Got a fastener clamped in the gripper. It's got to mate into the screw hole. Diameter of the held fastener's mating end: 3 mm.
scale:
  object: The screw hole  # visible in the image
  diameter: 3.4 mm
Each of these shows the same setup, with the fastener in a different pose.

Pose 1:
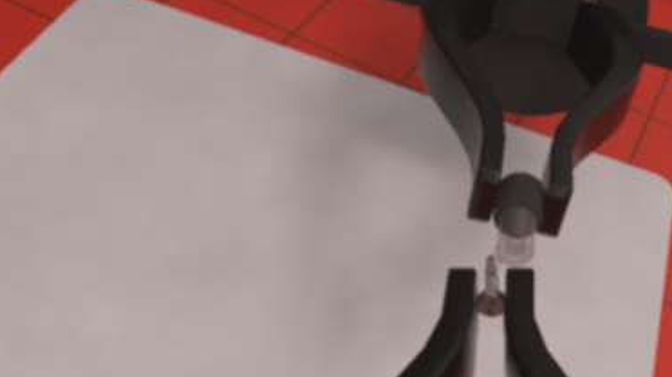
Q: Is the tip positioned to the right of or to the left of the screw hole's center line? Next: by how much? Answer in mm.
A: left, 4.3 mm

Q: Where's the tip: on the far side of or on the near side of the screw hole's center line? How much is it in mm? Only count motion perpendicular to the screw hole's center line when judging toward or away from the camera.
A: far side, 0.6 mm

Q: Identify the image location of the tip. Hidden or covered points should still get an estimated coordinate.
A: (492, 259)

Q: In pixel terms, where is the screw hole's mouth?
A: (514, 251)

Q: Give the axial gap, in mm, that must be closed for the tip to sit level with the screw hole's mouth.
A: 2.9 mm

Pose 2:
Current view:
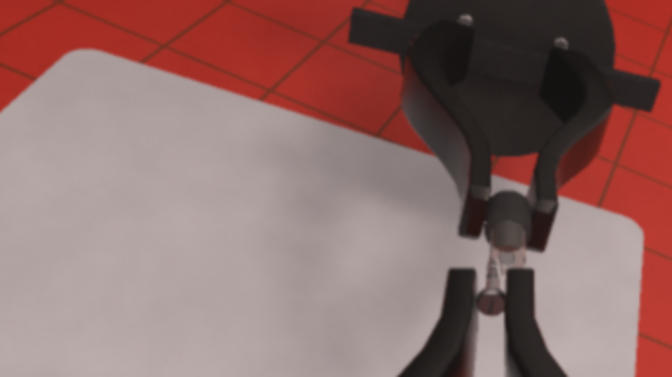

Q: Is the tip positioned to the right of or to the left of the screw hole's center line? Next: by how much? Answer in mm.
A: left, 2.7 mm

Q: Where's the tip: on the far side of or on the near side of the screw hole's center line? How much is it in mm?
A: near side, 4.3 mm

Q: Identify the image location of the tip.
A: (494, 264)

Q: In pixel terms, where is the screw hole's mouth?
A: (507, 260)

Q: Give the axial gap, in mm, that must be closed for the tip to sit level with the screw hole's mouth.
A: 8.6 mm

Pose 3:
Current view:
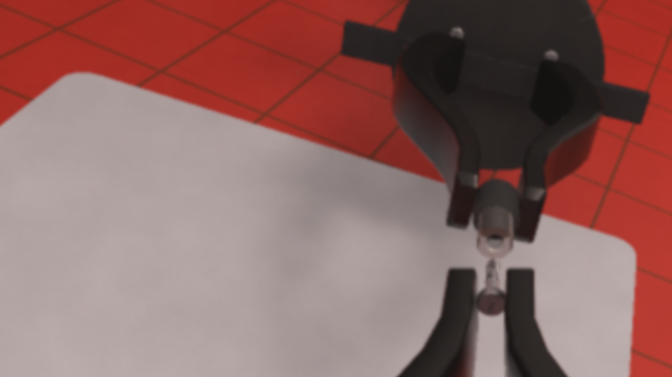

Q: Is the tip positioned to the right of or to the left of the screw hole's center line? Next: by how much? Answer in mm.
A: left, 0.1 mm

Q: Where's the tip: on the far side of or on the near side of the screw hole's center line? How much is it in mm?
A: far side, 0.1 mm

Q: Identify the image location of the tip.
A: (493, 264)

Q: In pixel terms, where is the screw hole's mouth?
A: (494, 243)

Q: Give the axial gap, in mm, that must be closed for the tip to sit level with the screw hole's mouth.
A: 9.4 mm

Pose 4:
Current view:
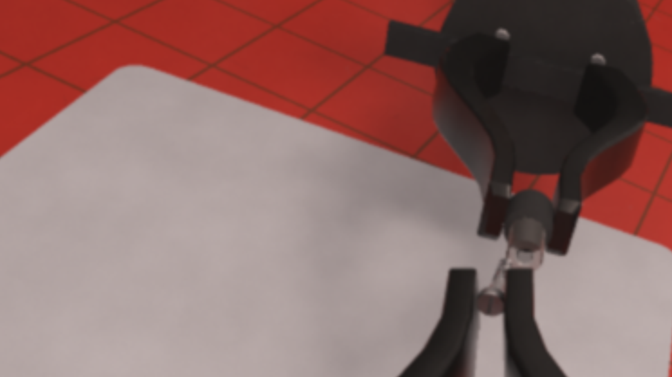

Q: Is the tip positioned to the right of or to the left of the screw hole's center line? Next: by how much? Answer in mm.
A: left, 3.6 mm

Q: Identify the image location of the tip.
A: (506, 264)

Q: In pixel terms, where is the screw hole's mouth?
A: (524, 257)

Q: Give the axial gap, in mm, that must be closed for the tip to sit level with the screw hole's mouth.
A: 3.4 mm
